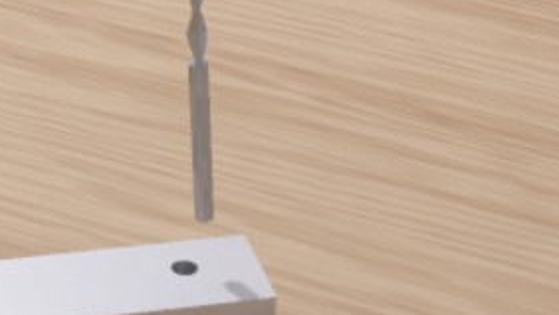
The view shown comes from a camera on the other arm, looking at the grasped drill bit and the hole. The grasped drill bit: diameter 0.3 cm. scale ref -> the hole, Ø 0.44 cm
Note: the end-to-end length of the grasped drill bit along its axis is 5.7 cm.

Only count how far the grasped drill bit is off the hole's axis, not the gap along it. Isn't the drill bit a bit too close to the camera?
No

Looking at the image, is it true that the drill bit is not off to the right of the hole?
No

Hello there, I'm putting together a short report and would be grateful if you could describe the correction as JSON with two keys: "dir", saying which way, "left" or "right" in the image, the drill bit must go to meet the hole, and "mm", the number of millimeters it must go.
{"dir": "left", "mm": 3}

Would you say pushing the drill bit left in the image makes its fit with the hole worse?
No

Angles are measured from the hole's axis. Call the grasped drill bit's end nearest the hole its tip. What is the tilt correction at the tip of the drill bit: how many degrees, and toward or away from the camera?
4° away from the camera

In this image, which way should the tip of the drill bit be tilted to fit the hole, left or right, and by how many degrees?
Left, 5 degrees

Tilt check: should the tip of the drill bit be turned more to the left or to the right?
left
